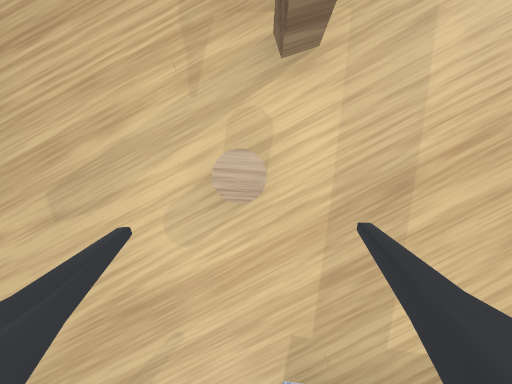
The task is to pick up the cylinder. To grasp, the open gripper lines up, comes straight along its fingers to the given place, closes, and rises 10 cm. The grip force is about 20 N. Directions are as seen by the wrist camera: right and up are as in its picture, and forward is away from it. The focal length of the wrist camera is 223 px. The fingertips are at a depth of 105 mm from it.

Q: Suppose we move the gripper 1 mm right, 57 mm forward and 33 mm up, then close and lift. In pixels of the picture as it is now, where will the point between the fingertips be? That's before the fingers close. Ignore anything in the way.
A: (248, 171)

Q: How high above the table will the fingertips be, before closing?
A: 12 mm

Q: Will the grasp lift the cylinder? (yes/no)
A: yes

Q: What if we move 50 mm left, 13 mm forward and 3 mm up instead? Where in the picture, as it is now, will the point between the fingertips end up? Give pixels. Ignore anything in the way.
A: (150, 218)

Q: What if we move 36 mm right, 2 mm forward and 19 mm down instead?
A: (318, 266)

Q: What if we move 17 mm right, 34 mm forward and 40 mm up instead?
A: (273, 155)
